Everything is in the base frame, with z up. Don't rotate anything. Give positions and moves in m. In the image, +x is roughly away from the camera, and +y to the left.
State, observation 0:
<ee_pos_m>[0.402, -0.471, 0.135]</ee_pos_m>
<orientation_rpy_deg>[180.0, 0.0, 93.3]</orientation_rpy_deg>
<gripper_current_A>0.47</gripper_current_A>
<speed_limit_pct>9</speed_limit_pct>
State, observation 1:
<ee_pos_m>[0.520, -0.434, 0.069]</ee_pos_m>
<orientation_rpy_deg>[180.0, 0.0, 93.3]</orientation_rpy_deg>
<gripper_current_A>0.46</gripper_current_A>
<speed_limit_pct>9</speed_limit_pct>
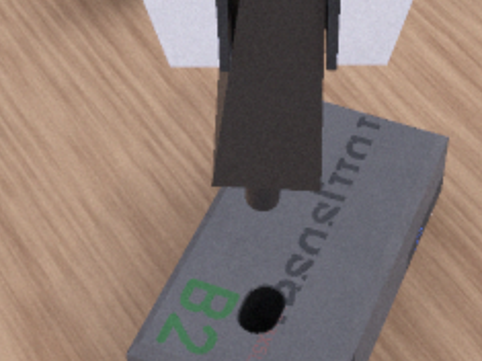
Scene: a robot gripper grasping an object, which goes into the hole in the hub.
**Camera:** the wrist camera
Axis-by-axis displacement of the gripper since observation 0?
[0.118, 0.037, -0.066]
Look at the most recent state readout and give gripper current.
0.46 A
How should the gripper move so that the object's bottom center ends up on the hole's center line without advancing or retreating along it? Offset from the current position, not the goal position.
[-0.002, 0.000, 0.000]
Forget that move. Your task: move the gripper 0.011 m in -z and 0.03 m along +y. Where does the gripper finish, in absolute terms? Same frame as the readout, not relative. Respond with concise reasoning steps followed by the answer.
Now at [0.520, -0.434, 0.069]
Move by [0.000, 0.030, -0.011]
x: 0.520 + 0.000 = 0.520
y: -0.434 + 0.030 = -0.404
z: 0.069 - 0.011 = 0.058
So: [0.520, -0.404, 0.058]
